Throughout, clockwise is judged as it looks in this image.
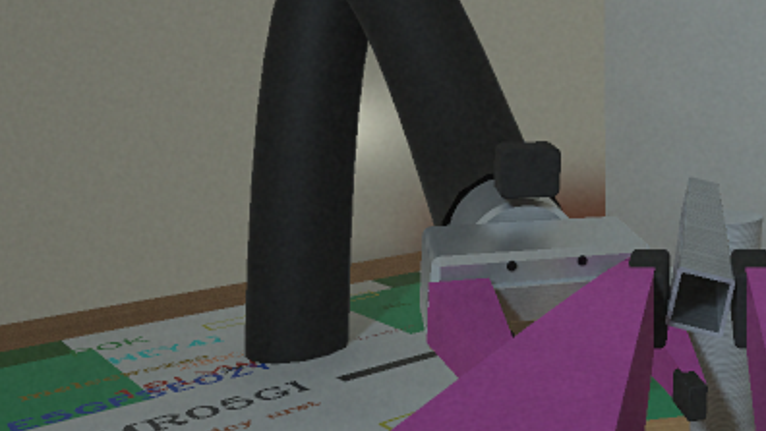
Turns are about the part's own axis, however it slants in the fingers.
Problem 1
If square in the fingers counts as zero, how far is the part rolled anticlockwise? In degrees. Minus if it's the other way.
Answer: -13

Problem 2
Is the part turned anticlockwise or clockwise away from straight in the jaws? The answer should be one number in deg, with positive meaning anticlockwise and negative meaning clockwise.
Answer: -13
